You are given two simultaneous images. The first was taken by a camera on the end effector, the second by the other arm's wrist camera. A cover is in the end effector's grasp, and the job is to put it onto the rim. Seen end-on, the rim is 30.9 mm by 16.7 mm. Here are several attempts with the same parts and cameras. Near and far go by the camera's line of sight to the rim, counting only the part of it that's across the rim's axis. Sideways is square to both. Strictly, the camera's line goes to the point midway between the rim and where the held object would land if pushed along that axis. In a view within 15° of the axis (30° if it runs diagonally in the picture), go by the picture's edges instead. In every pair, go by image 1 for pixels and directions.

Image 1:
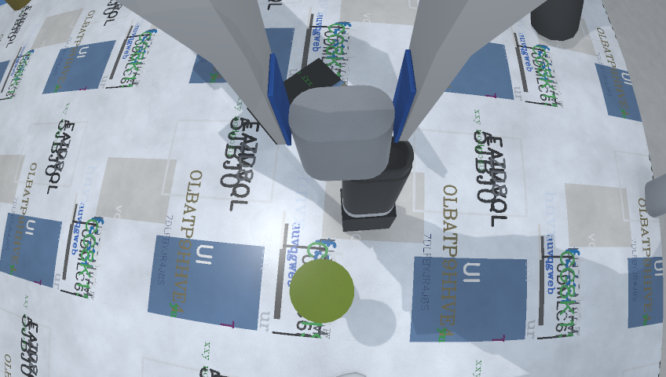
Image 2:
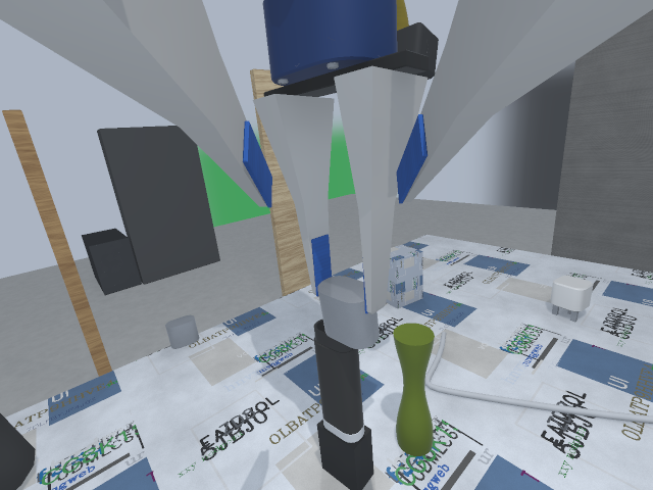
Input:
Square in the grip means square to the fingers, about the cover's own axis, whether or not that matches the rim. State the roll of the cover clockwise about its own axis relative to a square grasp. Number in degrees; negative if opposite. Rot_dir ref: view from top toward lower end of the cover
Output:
0.1
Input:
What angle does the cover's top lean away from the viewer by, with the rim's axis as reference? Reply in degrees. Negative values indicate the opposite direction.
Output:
6.1
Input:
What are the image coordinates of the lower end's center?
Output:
(345, 155)
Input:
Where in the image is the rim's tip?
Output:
(378, 154)

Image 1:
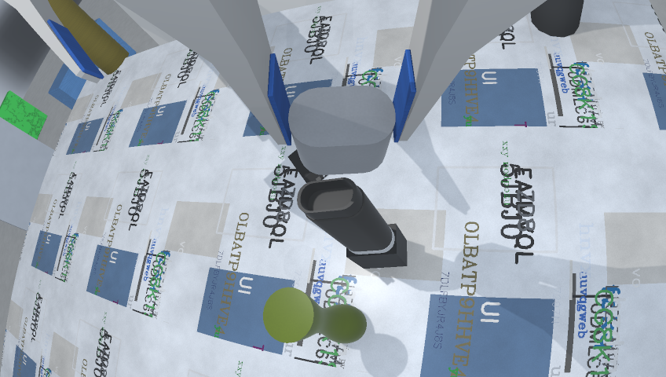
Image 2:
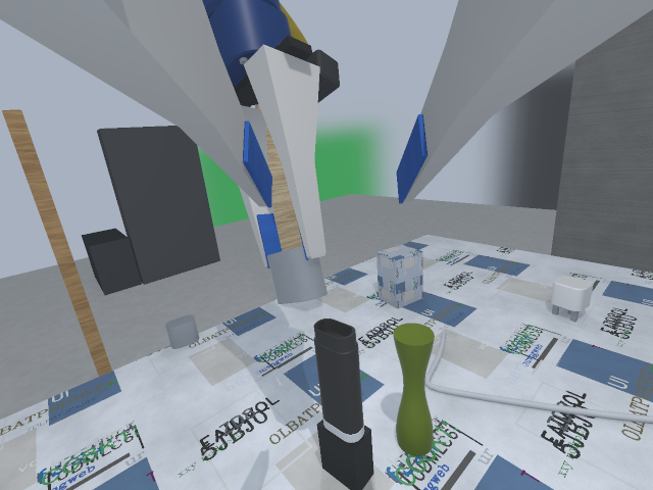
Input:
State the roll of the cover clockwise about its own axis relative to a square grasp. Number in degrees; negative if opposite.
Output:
-1.4
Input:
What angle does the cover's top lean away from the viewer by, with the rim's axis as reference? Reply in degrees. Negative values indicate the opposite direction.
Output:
-18.4
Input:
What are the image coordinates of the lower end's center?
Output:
(342, 148)
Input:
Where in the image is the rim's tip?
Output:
(325, 195)

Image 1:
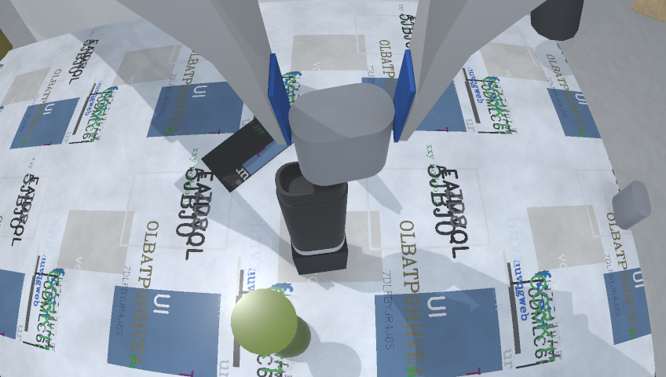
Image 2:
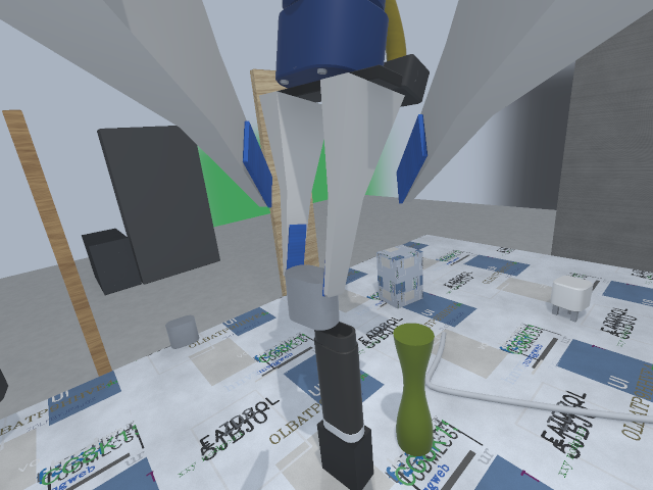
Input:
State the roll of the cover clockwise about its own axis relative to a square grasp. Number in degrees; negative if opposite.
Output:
-10.5
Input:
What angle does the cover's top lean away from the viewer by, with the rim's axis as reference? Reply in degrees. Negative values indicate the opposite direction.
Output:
-1.2
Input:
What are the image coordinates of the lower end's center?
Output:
(342, 158)
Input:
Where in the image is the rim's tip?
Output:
(310, 176)

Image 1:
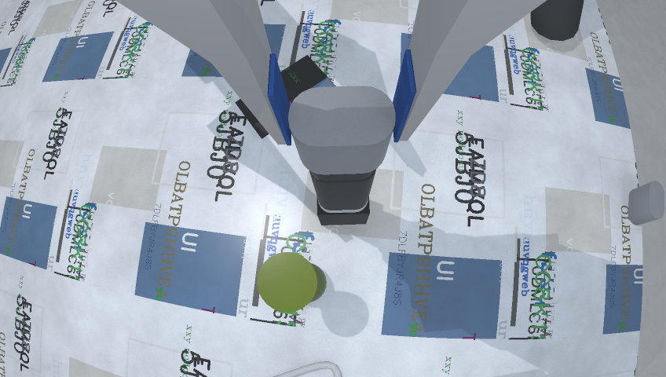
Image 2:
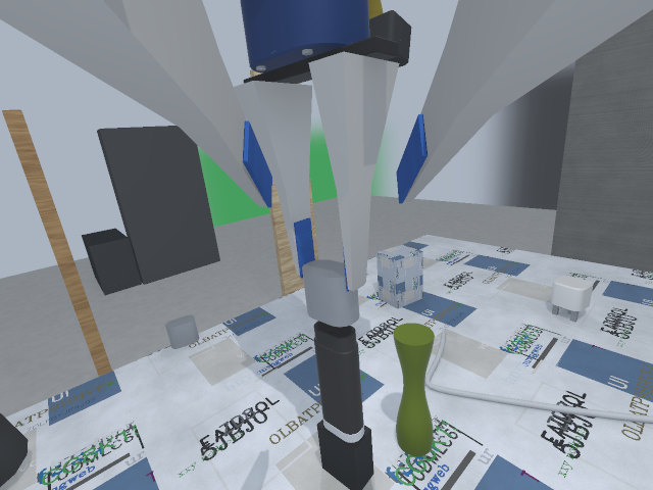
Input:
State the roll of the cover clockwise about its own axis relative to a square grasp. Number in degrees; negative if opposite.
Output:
0.0
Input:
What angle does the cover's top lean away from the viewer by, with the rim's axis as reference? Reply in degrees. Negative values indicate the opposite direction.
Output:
0.0
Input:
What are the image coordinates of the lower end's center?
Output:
(342, 148)
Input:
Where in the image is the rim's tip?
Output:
(342, 156)
